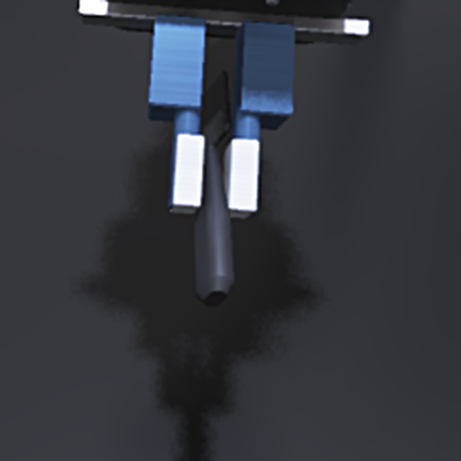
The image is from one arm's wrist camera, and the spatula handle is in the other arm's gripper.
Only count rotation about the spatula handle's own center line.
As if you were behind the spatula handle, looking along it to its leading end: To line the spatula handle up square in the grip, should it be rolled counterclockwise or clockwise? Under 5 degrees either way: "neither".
Clockwise
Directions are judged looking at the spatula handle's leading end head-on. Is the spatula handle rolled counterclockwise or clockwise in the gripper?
Clockwise
